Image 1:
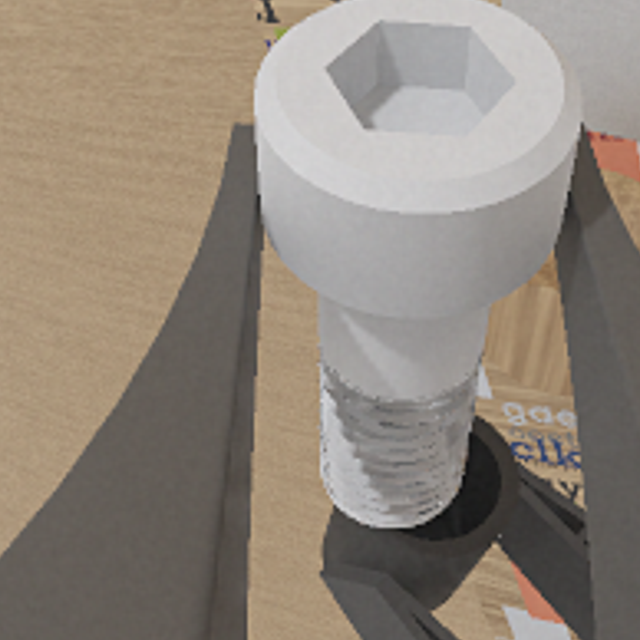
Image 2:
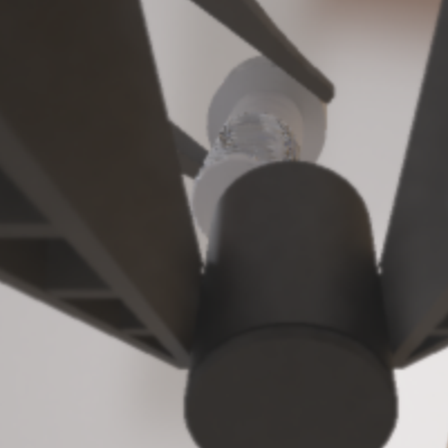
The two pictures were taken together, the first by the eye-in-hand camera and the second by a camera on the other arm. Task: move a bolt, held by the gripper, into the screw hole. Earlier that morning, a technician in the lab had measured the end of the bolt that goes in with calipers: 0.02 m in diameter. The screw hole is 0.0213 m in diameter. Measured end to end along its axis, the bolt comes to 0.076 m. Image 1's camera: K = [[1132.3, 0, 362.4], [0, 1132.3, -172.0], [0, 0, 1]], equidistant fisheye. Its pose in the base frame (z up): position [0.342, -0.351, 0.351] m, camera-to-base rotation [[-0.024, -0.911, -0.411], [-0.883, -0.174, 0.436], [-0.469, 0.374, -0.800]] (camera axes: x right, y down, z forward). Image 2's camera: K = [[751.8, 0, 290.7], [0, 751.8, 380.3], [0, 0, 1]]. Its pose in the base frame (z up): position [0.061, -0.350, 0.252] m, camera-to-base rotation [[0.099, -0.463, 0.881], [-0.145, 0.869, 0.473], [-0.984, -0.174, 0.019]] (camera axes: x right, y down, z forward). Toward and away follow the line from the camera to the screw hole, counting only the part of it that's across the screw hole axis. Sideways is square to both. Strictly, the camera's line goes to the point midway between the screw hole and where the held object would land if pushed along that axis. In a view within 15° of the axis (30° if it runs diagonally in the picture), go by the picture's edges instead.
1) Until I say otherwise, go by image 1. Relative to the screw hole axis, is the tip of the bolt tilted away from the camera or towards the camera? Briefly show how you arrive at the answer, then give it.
Tip at (391, 471)
50 mm back along its center line: (408, 252)
If it were straight, that would be at (456, 308)
The difference has a component of 36.5 px away from the camera
At about 7.94 px/mm, that's 36.5 / 7.94 = 4.6 mm
Its rear end leans asin(4.6 / 50) = 5° that way, so its tip points towards the camera
So: Towards
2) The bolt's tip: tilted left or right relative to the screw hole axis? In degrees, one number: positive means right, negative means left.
8
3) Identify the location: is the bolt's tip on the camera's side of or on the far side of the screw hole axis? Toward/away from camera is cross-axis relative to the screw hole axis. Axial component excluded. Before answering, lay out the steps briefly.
Image 1: tip at (391, 471), screw hole at (434, 478)
Image 2: tip at (239, 207), screw hole at (291, 235)
Let g be the gap along the axis, d the offset away from image 1's camera, and s the offset to the right in image 1
s ≈ -6.3 mm
In image 1 it looks -1.7 mm out along the axis: 0.38 g + 0.92 d + 0.04 s = -1.7
In image 2 it looks 5.4 mm out along the axis: 0.51 g - 0.19 d + 0.84 s = 5.4
Solving: g = 17.7 mm, d = -8.9 mm
So: Camera's side
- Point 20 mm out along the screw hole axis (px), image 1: (458, 432)
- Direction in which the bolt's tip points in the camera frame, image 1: [-0.02, 0.87, 0.48]
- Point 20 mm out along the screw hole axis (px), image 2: (291, 180)
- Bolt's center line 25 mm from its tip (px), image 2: (252, 168)
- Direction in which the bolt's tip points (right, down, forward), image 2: [-0.06, 0.54, -0.84]
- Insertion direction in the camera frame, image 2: [0.00, 0.67, -0.75]
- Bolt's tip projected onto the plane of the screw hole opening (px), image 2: (234, 257)
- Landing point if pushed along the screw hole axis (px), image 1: (375, 508)
